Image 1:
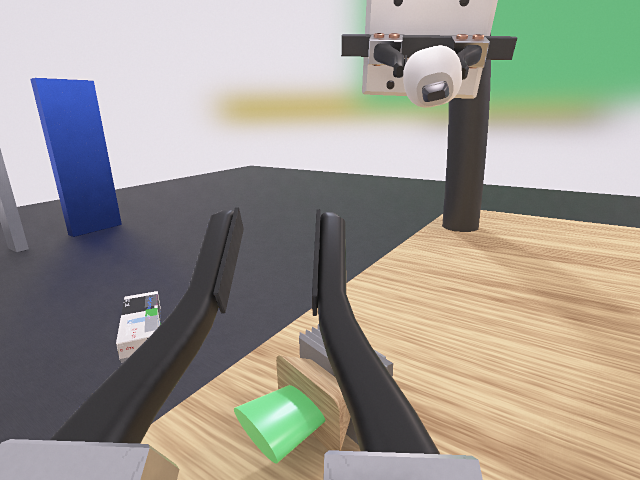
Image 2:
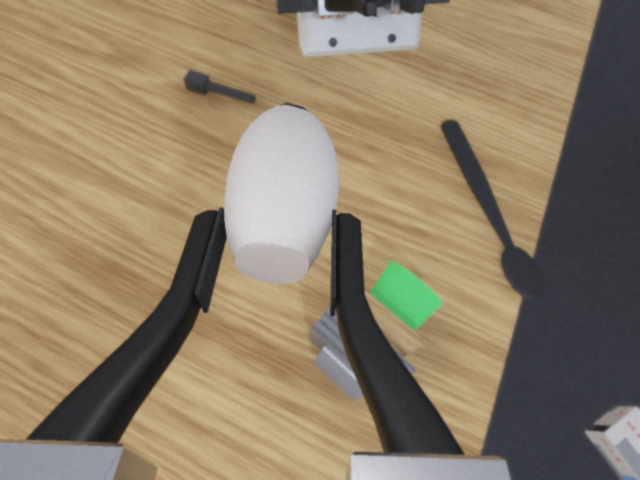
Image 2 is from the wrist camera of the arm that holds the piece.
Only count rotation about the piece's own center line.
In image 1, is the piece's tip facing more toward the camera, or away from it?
toward
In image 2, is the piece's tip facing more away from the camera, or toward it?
away
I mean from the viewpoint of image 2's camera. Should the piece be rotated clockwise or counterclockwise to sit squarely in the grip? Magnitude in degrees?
16° counterclockwise
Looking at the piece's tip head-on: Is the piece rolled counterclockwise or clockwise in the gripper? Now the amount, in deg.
16° counterclockwise
